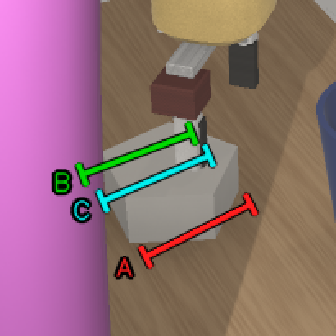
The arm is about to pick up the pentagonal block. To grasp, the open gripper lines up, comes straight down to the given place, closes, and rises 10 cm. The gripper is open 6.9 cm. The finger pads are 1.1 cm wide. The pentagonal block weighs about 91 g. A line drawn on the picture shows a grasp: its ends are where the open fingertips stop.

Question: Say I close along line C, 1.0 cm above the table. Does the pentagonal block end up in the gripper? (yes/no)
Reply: yes
